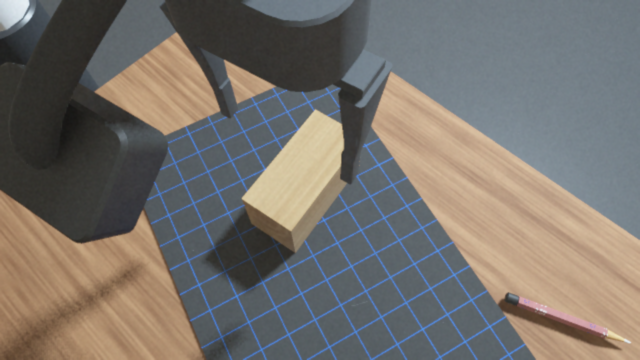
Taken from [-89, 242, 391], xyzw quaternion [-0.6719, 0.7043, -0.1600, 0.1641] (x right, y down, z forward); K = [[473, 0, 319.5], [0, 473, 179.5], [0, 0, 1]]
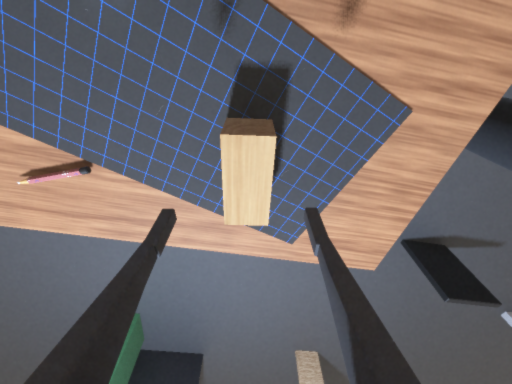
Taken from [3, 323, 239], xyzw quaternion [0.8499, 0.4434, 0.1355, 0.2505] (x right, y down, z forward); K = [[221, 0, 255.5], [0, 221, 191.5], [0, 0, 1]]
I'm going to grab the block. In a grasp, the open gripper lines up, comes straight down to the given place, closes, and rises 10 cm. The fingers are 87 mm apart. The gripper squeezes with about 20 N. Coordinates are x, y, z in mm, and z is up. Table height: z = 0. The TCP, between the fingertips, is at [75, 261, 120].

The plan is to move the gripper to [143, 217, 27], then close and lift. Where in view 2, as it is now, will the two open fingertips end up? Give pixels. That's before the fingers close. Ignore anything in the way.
[213, 217] and [284, 217]

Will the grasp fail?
Yes.
